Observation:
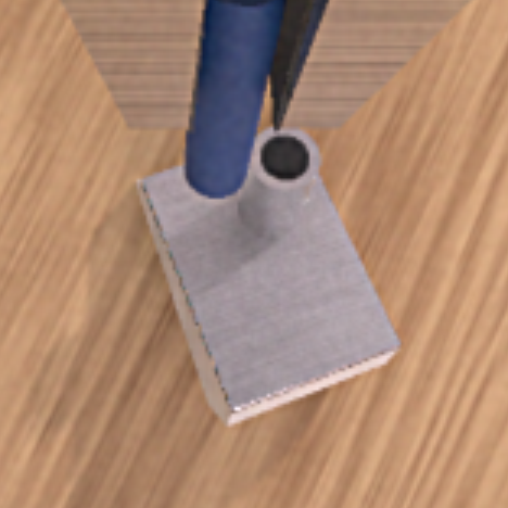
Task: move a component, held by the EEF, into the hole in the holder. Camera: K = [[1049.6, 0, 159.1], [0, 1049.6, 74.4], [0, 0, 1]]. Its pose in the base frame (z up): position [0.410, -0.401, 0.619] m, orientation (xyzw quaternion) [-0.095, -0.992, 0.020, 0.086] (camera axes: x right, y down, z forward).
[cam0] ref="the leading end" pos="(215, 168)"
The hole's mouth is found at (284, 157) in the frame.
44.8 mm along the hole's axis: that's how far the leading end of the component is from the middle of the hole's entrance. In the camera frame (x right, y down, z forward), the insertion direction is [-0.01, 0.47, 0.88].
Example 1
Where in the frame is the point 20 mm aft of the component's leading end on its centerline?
(225, 104)
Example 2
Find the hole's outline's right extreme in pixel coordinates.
(309, 163)
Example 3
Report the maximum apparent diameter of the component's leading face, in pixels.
64
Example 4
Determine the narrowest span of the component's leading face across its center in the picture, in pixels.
59
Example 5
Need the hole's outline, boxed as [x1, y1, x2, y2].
[259, 134, 310, 181]
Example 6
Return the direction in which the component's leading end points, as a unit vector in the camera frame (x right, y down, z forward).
[-0.01, 0.47, 0.88]
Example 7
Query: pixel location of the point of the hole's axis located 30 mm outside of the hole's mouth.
(307, 83)
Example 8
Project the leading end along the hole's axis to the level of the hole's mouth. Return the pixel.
(199, 267)
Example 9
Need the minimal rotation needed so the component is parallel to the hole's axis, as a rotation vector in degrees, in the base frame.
[0, 0, 0]
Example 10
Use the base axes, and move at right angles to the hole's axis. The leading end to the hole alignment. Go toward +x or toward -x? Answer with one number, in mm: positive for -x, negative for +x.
20.7
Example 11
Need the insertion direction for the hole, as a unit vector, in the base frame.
[-0.06, 0.44, -0.90]
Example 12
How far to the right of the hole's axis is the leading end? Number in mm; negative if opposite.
-10.2
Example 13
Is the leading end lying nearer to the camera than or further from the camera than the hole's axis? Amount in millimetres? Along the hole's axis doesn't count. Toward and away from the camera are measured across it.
24.4 mm nearer
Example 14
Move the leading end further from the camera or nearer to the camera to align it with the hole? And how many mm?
24.4 mm further
